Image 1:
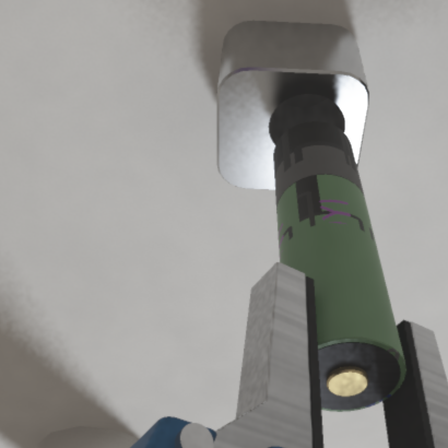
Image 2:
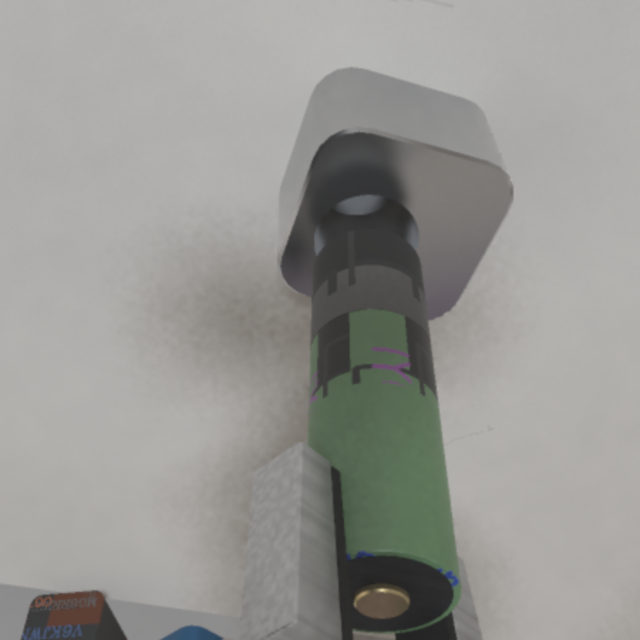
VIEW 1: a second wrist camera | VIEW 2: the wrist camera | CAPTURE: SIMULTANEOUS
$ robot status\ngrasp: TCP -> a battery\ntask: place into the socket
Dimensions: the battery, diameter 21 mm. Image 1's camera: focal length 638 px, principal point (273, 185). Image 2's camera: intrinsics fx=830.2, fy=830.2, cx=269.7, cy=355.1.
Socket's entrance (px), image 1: (307, 127)
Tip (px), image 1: (312, 154)
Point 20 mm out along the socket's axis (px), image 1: (311, 172)
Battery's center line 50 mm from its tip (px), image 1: (334, 294)
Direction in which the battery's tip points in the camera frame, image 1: [-0.04, -0.60, 0.80]
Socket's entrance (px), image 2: (366, 241)
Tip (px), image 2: (366, 272)
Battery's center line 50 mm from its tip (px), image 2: (375, 477)
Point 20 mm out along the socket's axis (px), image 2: (373, 300)
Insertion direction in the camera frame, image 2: [0.02, -0.66, 0.75]
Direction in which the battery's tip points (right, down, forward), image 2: [0.06, -0.69, 0.72]
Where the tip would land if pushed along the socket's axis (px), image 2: (362, 238)
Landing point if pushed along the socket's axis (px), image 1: (310, 129)
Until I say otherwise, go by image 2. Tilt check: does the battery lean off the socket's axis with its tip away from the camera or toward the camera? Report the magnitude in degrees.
Toward, 2°
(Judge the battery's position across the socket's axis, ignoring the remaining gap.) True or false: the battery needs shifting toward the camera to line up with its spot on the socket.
False
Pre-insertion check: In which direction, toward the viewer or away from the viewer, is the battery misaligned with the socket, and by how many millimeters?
Toward the viewer, 0.8 mm
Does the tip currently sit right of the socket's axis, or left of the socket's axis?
Left
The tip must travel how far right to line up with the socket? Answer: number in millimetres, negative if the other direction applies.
0.6
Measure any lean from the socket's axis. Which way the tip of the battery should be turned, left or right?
It should be turned to the left.
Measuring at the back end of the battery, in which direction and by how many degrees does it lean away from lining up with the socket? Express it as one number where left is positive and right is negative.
+2°
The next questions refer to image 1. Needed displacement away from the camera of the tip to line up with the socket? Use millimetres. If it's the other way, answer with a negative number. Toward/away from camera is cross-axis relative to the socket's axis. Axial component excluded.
-0.6
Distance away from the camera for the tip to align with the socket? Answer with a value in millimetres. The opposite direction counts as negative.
-0.6
